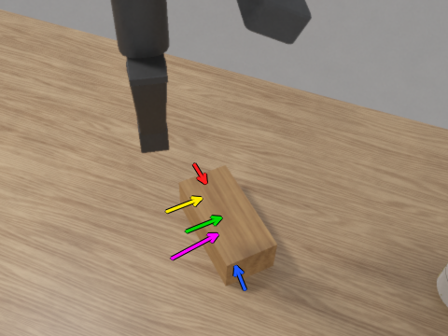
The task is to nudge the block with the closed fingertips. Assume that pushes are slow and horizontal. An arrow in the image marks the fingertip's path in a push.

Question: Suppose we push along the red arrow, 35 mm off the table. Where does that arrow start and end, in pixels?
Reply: From [194, 164] to [205, 182]

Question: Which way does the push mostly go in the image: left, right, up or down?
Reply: down

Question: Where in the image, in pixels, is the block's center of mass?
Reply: [225, 223]

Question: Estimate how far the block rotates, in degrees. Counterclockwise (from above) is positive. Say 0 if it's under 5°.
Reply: 0
